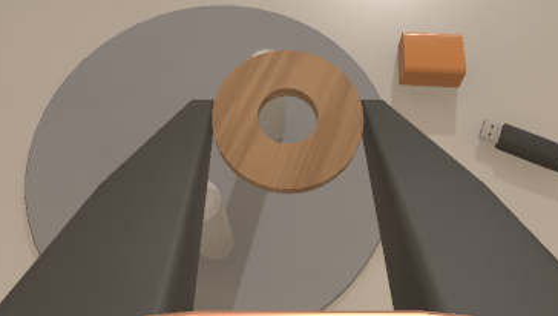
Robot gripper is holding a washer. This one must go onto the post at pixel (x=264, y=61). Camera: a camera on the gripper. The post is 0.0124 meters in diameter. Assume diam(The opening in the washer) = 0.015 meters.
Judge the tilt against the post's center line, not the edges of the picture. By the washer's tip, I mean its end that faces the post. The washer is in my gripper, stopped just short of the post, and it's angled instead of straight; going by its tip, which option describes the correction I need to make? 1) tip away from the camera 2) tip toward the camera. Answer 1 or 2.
2
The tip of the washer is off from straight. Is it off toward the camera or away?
away
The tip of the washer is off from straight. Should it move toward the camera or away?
toward
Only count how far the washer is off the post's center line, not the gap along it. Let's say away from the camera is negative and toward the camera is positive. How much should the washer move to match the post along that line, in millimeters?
-31.8 mm
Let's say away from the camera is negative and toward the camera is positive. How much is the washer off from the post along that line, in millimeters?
+31.8 mm
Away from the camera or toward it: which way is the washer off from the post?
toward
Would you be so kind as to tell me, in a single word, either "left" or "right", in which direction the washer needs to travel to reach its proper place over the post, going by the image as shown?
left
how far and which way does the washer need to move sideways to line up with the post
5.7 mm left
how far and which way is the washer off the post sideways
5.7 mm right
